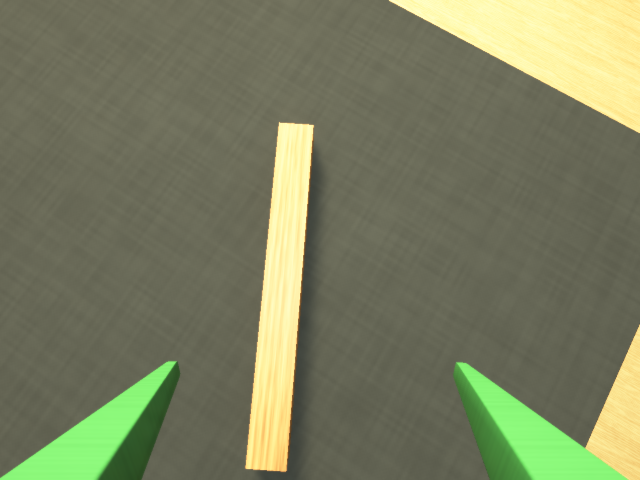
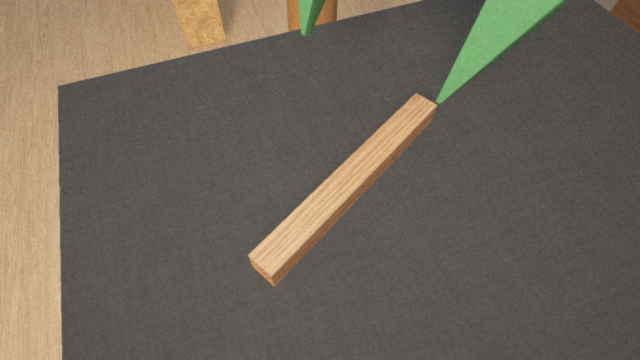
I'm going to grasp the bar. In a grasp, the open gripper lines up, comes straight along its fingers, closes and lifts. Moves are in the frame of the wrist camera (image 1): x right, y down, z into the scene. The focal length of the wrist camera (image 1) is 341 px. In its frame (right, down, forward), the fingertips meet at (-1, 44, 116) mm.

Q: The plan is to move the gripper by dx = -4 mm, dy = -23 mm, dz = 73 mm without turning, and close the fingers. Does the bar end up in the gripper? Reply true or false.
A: true
